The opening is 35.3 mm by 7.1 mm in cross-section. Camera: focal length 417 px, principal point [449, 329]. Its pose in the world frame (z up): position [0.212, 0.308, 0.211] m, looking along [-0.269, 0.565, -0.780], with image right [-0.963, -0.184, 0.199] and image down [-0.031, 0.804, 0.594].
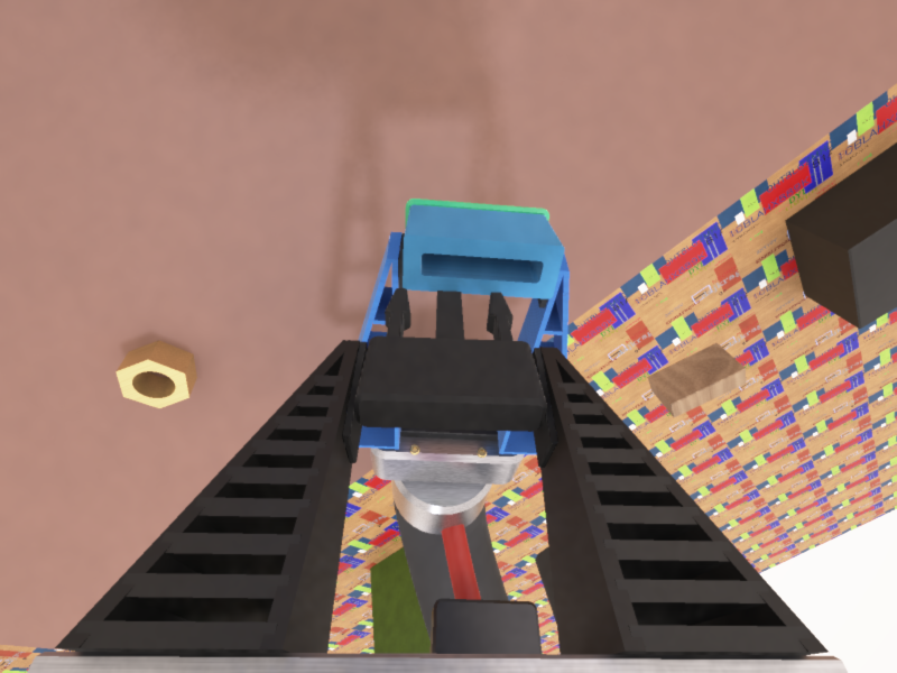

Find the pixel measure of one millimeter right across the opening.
3.5
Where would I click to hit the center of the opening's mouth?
[481, 268]
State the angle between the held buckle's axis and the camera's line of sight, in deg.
30°
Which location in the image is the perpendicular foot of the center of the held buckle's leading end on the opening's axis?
[482, 272]
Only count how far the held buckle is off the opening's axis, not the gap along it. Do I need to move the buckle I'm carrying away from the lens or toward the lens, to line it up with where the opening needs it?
I need to move it toward the lens.
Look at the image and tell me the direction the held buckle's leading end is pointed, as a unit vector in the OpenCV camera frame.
[-0.01, -0.56, 0.83]
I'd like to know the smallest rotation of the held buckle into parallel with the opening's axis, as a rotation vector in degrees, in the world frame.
[0, 0, 0]
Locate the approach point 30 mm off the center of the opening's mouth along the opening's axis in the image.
[491, 325]
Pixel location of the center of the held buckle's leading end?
[448, 299]
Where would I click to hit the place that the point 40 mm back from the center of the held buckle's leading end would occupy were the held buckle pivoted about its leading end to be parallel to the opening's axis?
[450, 392]
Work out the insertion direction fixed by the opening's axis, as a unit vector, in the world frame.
[-0.19, 0.02, -0.98]
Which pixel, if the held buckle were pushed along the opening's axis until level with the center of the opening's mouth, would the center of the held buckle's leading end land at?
[448, 295]
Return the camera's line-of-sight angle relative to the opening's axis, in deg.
26°
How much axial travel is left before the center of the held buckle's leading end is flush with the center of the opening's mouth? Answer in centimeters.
0.28 cm
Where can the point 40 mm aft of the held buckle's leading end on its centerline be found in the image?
[450, 392]
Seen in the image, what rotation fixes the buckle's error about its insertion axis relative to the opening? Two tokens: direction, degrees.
clockwise 2
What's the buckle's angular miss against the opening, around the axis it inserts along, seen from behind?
2 degrees counterclockwise
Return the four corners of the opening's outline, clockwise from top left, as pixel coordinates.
[421, 252], [544, 261], [539, 283], [420, 275]
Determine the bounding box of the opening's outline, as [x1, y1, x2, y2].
[420, 252, 544, 283]
